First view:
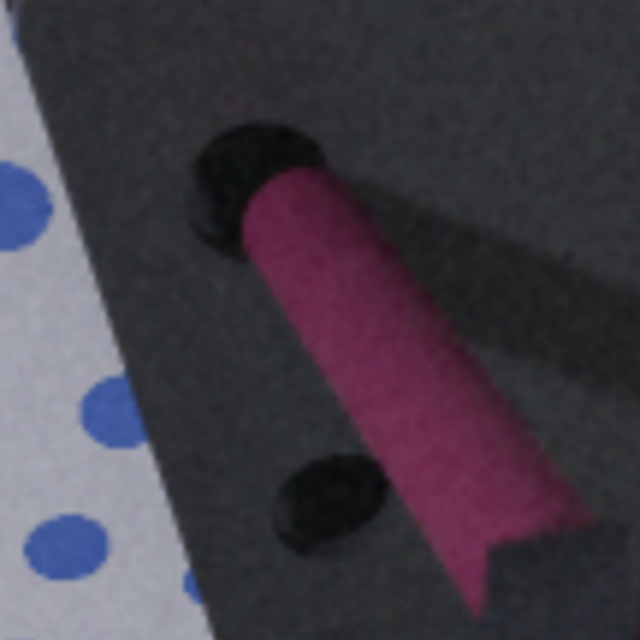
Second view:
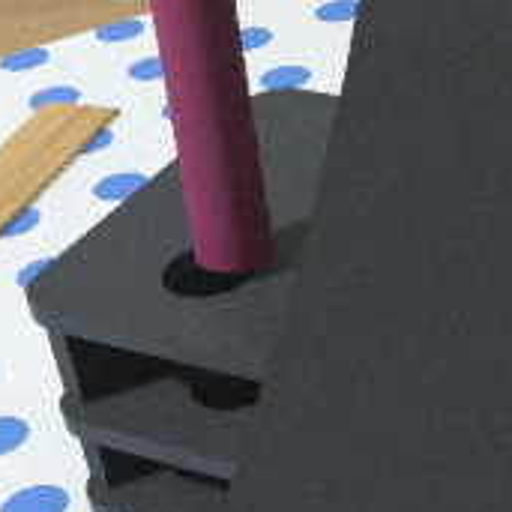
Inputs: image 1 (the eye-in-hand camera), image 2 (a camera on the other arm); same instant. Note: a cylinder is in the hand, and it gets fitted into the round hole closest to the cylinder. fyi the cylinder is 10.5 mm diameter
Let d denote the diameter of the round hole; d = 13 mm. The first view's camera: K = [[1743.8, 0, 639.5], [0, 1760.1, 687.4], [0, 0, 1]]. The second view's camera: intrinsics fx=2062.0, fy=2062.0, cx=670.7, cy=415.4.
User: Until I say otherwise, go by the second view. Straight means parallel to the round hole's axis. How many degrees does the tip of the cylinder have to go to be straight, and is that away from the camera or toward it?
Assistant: 3.8°, away from the camera
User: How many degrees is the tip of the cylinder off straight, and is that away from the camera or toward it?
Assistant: 3.8°, toward the camera
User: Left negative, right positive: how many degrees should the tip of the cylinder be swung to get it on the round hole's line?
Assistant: 2.9°
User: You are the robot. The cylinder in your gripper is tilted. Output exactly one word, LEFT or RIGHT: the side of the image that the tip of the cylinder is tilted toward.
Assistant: LEFT
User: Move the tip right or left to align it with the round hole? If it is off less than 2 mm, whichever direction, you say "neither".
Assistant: left
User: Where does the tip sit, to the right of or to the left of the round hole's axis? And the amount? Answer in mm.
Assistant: right, 3.8 mm
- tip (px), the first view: (302, 226)
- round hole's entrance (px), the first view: (261, 194)
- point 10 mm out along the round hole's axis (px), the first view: (288, 253)
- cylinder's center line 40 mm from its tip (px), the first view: (480, 485)
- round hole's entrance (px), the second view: (209, 270)
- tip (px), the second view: (235, 252)
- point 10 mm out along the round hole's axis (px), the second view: (194, 207)
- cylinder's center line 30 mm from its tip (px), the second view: (200, 44)
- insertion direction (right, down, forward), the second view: [0.06, 0.79, 0.61]
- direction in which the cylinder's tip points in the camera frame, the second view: [0.03, 0.83, 0.55]
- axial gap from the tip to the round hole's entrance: 1.8 mm
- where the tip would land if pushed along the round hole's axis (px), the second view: (238, 263)
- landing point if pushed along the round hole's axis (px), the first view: (297, 216)
